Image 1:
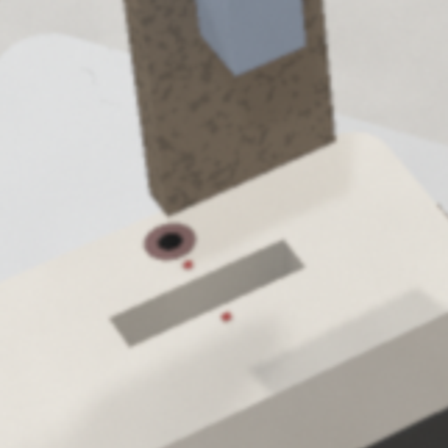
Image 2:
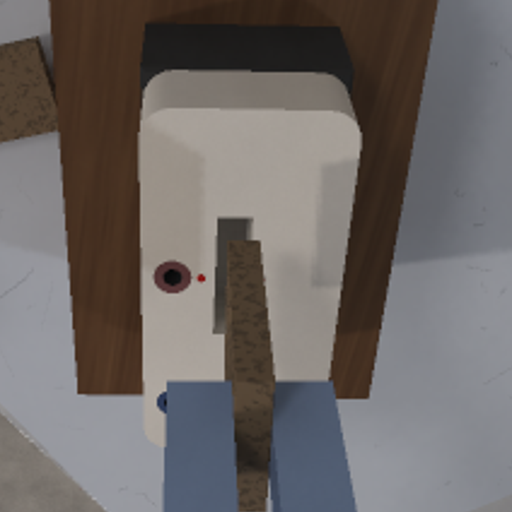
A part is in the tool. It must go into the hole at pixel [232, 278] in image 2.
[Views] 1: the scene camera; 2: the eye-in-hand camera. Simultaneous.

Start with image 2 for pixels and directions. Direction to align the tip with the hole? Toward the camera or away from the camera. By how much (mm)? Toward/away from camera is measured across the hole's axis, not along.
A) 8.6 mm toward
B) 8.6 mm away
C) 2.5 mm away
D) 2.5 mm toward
B

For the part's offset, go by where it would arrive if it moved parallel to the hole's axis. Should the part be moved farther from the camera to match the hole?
Yes
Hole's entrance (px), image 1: (207, 292)
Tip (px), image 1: (243, 168)
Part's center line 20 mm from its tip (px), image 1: (233, 79)
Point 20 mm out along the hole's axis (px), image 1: (196, 207)
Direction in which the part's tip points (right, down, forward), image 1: [-0.01, 0.82, 0.57]
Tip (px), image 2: (241, 304)
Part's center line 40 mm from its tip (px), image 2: (249, 422)
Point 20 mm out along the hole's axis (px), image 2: (234, 325)
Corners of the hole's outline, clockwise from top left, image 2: (217, 217), (253, 217), (245, 334), (212, 333)
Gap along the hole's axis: 24.8 mm
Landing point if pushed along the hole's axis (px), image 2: (237, 246)
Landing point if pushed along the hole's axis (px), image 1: (256, 274)

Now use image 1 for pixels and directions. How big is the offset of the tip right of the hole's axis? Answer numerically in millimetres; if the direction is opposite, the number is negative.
8.5

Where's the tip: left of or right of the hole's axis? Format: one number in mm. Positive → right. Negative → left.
8.5
